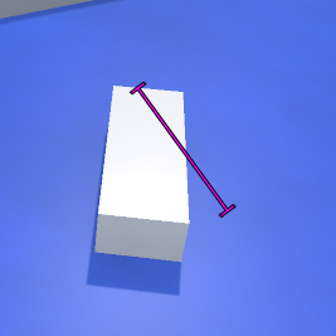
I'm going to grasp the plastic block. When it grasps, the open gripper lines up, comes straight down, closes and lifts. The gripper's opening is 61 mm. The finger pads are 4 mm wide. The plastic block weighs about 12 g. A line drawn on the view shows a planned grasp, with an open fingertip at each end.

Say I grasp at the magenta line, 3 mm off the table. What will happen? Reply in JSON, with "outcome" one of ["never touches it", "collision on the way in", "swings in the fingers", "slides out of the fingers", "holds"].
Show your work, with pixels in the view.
Open fingertips: [137, 88] and [227, 210]
Way in: clear.
The fingers overlap it by 9 mm from their tips.
They meet a corner or a slope.
That's too steep for friction to hold.
Answer: {"outcome": "slides out of the fingers"}
